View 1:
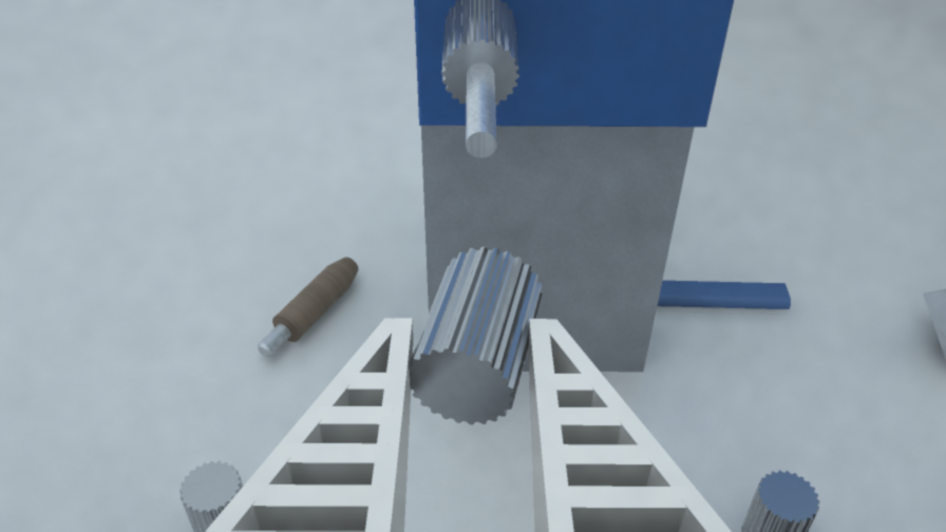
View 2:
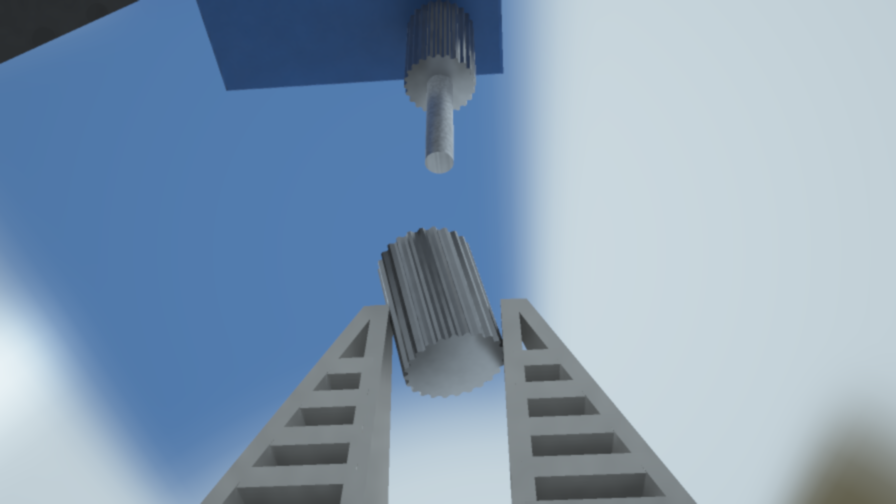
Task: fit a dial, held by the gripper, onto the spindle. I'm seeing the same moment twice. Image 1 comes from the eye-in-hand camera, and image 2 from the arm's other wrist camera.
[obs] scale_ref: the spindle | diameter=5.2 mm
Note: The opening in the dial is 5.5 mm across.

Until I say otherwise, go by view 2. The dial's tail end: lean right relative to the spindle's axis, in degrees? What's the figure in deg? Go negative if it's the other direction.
+13

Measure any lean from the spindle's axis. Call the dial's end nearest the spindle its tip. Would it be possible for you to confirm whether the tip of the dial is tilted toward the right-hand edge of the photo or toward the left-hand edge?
It is tilted toward the left-hand edge.
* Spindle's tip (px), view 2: (439, 162)
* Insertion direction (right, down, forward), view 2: [0.00, -0.74, 0.67]
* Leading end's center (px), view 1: (493, 285)

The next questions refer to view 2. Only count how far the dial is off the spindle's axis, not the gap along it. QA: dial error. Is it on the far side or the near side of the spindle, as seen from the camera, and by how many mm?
Near side, 5 mm

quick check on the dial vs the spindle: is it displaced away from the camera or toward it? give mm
toward the camera, 5 mm
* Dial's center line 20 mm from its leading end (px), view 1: (459, 387)
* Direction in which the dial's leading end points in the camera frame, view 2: [-0.23, -0.71, 0.67]
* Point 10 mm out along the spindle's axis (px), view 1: (481, 180)
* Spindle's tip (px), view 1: (481, 145)

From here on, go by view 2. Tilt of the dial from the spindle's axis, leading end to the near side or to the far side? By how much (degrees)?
Far side, 1 degree
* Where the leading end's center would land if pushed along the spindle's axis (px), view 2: (427, 140)
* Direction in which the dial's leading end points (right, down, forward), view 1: [0.23, -0.64, 0.73]
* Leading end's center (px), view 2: (424, 261)
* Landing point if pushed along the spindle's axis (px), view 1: (490, 171)
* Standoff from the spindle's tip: 28 mm
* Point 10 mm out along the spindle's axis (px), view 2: (438, 201)

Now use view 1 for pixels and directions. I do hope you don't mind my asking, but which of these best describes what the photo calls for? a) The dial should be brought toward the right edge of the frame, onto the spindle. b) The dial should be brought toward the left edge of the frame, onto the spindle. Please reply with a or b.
b

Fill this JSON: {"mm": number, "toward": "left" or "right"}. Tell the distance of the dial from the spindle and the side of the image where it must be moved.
{"mm": 2, "toward": "left"}
